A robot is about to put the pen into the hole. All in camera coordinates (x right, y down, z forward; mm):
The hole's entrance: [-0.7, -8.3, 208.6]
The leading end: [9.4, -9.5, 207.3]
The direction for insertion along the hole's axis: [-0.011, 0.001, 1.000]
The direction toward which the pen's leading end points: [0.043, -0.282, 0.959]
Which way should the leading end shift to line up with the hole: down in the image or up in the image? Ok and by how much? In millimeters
Down, 1.2 mm

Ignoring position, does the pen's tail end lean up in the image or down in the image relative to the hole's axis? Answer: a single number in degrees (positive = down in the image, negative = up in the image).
16

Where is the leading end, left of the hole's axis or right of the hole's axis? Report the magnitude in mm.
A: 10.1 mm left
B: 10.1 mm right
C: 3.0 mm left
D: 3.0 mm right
B

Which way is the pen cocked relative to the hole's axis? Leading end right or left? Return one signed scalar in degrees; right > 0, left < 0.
3
